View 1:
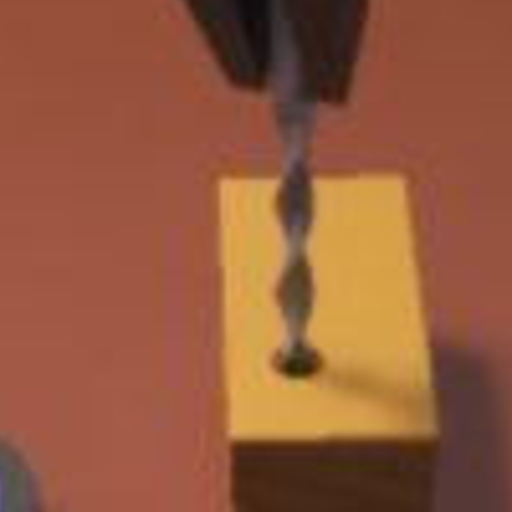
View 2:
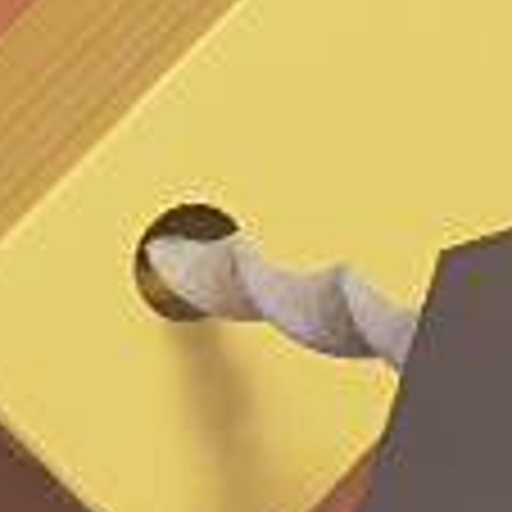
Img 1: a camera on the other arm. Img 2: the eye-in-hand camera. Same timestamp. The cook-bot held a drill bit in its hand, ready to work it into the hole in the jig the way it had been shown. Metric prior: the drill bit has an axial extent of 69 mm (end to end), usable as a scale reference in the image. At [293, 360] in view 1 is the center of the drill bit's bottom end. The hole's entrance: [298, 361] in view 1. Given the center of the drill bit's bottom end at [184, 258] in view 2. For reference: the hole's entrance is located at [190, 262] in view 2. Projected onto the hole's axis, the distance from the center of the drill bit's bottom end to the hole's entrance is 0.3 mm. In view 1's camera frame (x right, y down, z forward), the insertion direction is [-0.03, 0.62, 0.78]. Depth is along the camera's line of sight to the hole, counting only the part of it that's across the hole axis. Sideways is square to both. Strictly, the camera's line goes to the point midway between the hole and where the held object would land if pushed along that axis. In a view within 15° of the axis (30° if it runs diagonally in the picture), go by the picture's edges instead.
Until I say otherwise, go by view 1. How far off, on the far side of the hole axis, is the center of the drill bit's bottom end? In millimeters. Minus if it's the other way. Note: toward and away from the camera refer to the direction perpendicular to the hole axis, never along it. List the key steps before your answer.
View 1: leading end at [293, 360], hole at [298, 361]
View 2: leading end at [184, 258], hole at [190, 262]
Let g be the gap along the axis, d the offset away from view 1's camera, and s the offset to the right in view 1
s ≈ -0.6 mm
In view 1 it looks 0.1 mm out along the axis: 0.75 g + 0.67 d = 0.1
In view 2 it looks 0.0 mm across the axis (down is positive): -0.95 d + 0.32 s = 0.0
Solving: g = 0.3 mm, d = -0.2 mm
Answer: -0.2
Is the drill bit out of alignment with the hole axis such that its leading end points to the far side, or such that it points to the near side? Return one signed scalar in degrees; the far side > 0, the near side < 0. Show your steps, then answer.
If it were straight, the drill bit would be seen about 48° from end-on
It's seen about 53° from end-on
Its back end leans 53 - 48 = 5° to the far side, so its leading end points to the near side
Answer: -5
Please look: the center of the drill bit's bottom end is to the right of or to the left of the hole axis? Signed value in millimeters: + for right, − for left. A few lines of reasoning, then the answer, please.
Leading end at [293, 360], hole at [298, 361]
Gap along the axis ≈ 0.3 mm
Pushed straight in, it lands at [293, 362]
Its miss has a component of 4.4 px left
Scale that way ≈ 7.59 px/mm
Offset = 4.4 / 7.59 = 0.6 mm
Answer: -0.6
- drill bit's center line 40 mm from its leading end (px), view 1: [294, 82]
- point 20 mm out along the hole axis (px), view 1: [301, 239]
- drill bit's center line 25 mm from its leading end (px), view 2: [385, 322]
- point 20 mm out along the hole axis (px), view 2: [326, 340]
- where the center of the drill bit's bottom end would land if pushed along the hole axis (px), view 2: [182, 257]
